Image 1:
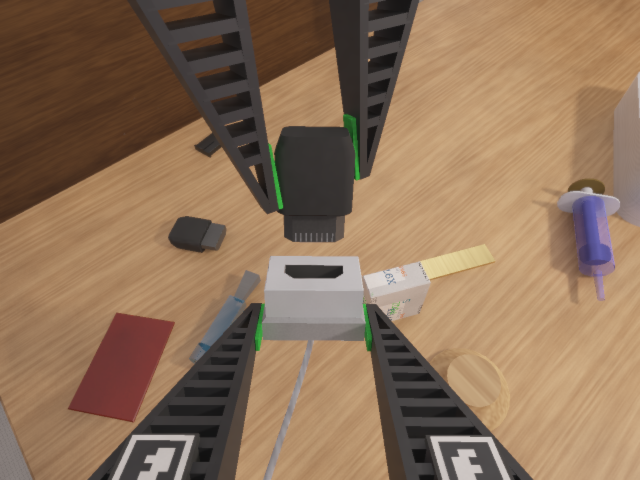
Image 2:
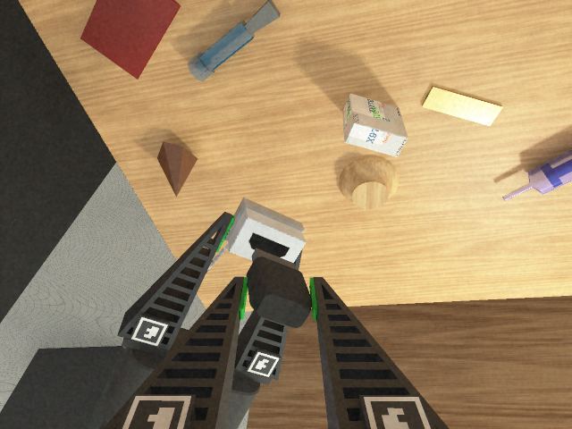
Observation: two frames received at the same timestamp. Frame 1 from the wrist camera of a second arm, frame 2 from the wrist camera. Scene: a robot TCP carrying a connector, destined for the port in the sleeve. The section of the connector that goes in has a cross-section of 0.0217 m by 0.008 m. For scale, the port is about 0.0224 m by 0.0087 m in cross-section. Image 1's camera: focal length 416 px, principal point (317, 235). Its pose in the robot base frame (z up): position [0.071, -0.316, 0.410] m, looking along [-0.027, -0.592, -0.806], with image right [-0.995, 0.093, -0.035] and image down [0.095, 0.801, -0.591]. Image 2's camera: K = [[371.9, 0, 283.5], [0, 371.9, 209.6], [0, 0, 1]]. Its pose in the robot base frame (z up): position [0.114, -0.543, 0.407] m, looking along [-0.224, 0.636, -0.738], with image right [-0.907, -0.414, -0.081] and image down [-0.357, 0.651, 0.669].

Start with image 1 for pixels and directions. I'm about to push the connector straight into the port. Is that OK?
Yes. It's lined up and straight, so push it straight in.
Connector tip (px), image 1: (314, 236)
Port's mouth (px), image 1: (314, 271)
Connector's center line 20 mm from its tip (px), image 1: (314, 186)
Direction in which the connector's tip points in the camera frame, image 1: [-0.01, 0.86, 0.51]
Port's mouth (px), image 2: (268, 247)
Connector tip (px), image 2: (271, 261)
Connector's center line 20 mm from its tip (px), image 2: (277, 284)
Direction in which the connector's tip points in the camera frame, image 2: [-0.16, -0.39, 0.91]
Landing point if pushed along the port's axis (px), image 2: (267, 247)
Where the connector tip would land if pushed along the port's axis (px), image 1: (313, 271)
